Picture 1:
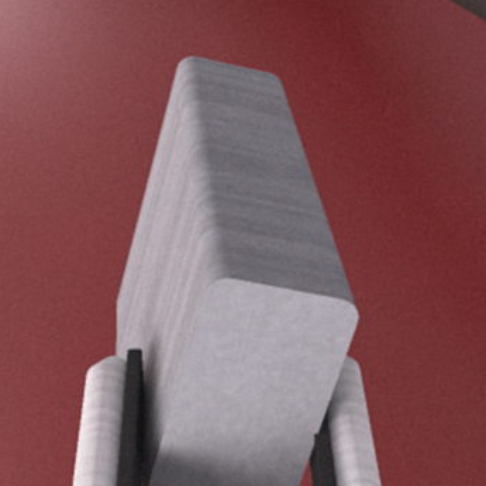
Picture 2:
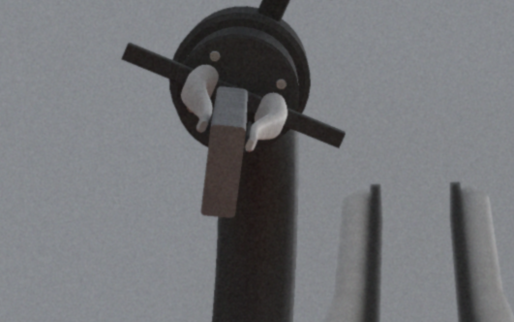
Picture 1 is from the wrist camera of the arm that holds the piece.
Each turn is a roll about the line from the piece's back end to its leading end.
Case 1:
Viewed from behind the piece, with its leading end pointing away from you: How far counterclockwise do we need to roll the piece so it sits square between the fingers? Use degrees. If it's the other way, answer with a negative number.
16

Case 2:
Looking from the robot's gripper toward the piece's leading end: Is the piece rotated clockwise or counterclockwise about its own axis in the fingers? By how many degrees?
clockwise, 16°

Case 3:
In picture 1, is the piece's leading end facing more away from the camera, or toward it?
away

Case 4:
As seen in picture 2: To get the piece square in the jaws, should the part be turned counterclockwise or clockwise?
clockwise

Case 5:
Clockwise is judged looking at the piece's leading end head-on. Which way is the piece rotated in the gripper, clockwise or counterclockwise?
counterclockwise
